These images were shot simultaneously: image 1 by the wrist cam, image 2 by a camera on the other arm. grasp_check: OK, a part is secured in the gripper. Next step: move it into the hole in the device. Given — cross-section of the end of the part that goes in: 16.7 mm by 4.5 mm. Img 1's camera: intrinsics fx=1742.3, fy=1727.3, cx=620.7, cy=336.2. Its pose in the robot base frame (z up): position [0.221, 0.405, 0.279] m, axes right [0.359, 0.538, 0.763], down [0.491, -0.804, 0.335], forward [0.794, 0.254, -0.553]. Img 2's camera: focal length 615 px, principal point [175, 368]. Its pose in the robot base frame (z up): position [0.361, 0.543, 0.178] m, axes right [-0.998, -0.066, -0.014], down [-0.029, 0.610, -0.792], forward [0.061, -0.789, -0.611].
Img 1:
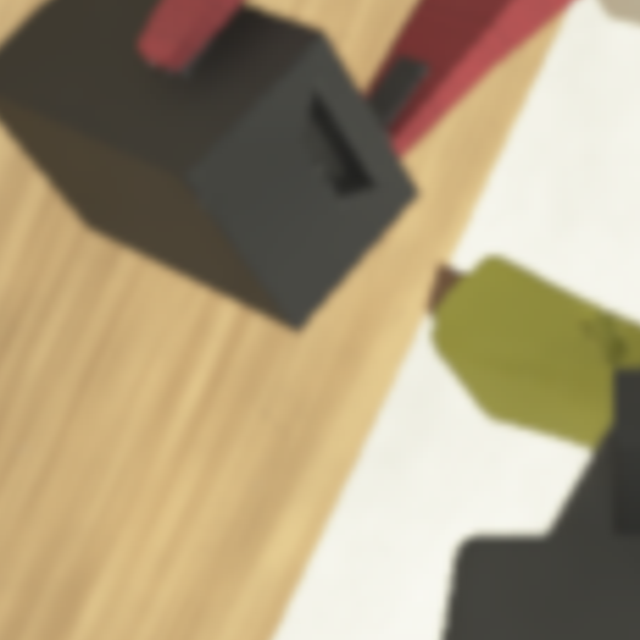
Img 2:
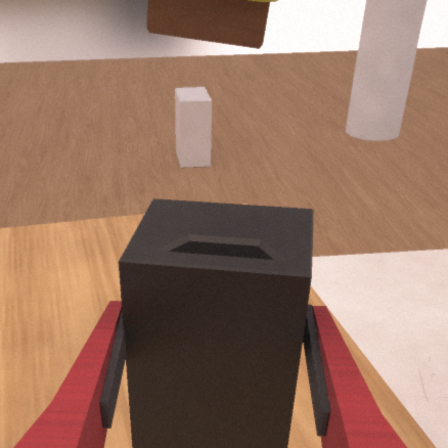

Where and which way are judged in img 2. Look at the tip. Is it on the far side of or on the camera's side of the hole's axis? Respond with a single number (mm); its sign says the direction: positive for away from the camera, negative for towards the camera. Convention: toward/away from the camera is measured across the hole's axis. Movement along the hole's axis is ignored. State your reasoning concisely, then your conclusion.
Img 2: tip at [205, 38], hole at [221, 245]
Img 1: tip at [458, 323], hole at [338, 155]
Let g be the gap along the axis, d the offset away from img 2's camera, and s the offset to the right in img 2
s ≈ -3.2 mm
In img 2 it looks 29.2 mm out along the axis: 0.9 g + 0.44 d + 0.01 s = 29.2
In img 1 it looks 12.1 mm across the axis (down is positive): 0.94 d - 0.34 s = 12.1
Solving: g = 26.8 mm, d = 11.7 mm
So: 11.7
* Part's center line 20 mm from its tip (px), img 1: [589, 376]
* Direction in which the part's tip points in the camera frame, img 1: [-0.72, -0.27, 0.64]
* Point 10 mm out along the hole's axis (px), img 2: [224, 183]
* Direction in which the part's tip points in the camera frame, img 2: [-0.10, 0.78, 0.62]
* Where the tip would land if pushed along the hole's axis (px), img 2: [202, 214]
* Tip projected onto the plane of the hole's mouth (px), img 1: [295, 248]
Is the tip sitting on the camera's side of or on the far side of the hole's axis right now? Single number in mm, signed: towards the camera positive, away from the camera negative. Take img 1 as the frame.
0.4
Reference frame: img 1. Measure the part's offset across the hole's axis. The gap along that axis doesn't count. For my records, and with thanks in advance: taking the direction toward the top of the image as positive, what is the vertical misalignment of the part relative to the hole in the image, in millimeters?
-12.1 mm
